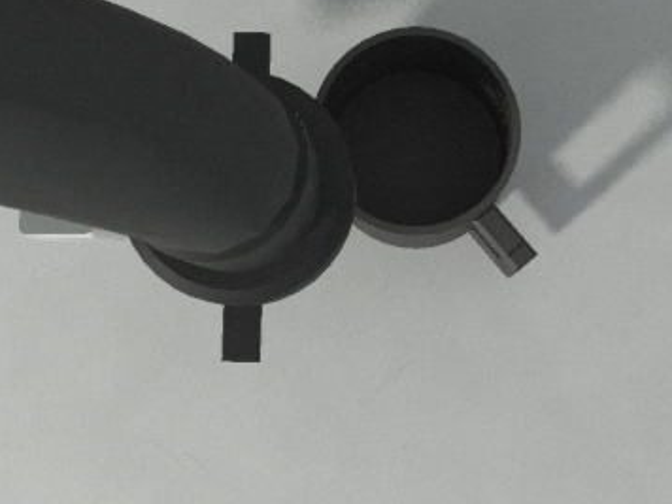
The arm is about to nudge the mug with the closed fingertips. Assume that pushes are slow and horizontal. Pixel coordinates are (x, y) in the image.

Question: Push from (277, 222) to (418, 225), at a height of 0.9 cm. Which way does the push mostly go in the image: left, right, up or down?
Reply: right

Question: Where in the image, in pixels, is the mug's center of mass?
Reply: (424, 156)

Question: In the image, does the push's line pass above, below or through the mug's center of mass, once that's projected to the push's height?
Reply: Below it

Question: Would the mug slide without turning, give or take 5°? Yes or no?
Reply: No
